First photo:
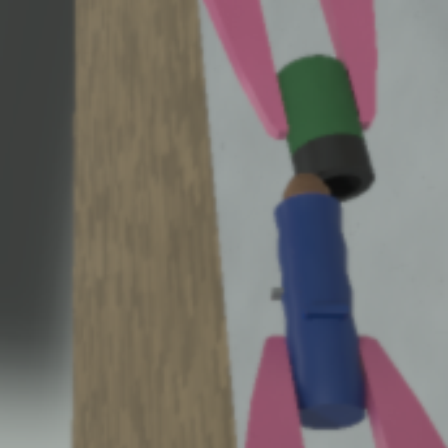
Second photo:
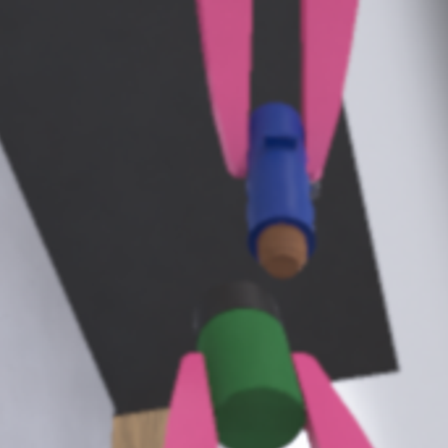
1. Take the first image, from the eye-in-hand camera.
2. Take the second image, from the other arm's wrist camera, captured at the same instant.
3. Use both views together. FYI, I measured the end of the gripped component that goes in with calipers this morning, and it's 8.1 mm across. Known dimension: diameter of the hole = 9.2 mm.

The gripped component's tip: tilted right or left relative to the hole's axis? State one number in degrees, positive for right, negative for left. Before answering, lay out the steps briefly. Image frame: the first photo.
Tip at (304, 181)
30 mm back along its center line: (321, 337)
If it were straight, that would be at (342, 342)
The difference has a component of 18.7 px left
At about 6.33 px/mm, that's 18.7 / 6.33 = 3.0 mm
Its back end leans asin(3.0 / 30) = 6° that way, so its tip points right
Answer: 6
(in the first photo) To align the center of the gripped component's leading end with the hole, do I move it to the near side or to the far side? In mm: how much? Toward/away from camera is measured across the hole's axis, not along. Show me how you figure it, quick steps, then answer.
The first photo: tip at (304, 181), hole at (337, 187)
The second photo: tip at (283, 266), hole at (234, 313)
Let g be the gap along the axis, d the offset away from the first photo's camera, and s the offset to the right in the first photo
s ≈ -5.4 mm
In the first photo it looks -2.2 mm out along the axis: 0.89 g + 0.45 d + 0.01 s = -2.2
In the second photo it looks 6.1 mm out along the axis: 0.64 g - 0.67 d + 0.37 s = 6.1
Solving: g = 2.5 mm, d = -9.7 mm
Answer: Far side, 9.7 mm
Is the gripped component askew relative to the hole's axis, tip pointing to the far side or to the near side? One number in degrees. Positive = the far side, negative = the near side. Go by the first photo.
7
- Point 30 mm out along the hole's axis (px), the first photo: (375, 339)
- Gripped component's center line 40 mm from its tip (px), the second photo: (274, 134)
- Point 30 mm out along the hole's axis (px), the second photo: (214, 215)
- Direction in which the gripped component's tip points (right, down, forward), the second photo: [-0.12, 0.58, -0.81]
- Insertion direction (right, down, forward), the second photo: [0.00, 0.51, -0.86]
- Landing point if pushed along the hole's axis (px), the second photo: (285, 275)
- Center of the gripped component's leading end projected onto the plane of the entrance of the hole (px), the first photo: (301, 169)
